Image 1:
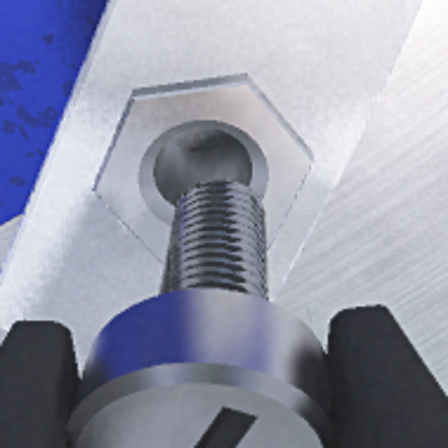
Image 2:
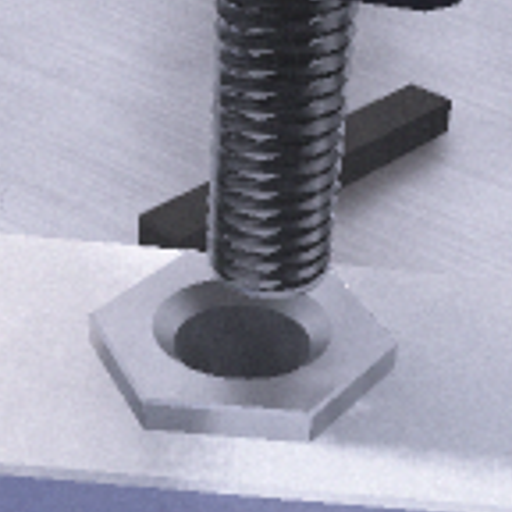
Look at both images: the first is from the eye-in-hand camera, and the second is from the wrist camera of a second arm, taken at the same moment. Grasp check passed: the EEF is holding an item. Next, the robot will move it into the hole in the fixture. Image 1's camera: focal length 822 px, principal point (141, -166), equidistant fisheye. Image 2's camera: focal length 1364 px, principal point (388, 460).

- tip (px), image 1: (219, 216)
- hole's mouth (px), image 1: (203, 178)
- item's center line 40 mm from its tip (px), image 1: (202, 430)
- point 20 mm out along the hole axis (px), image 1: (208, 256)
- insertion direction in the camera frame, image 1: [0.04, -0.05, 1.00]
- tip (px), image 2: (268, 265)
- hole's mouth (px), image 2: (243, 325)
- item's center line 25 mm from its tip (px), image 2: (286, 20)
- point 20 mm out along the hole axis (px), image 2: (248, 136)
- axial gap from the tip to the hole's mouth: 5.3 mm
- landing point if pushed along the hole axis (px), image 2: (266, 311)
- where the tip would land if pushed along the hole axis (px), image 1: (217, 197)

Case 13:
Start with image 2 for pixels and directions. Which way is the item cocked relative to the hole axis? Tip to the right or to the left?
left

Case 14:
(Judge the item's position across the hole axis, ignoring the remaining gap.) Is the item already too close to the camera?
No

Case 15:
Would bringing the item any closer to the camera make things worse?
No

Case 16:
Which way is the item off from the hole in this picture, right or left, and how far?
Right, 2.2 mm

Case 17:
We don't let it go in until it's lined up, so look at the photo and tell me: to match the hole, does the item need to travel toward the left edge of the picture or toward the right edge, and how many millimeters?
Toward the left edge, 2.2 mm

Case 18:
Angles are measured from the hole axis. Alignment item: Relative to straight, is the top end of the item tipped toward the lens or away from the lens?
The top end is tipped 4.1° toward the lens.

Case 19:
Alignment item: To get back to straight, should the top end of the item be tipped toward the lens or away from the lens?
The top end should be tipped 4.1° away from the lens.

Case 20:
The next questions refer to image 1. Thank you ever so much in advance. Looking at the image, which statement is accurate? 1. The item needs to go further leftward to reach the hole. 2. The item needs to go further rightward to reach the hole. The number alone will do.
1

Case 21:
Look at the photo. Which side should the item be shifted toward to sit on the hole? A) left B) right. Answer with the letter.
A
